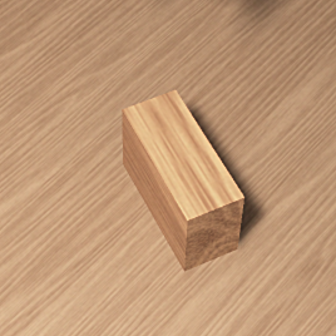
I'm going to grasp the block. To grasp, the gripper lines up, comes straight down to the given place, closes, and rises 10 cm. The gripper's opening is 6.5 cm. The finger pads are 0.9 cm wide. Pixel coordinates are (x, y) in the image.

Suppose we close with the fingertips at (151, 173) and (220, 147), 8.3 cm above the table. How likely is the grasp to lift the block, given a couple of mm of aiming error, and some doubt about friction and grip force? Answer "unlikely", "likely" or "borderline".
borderline
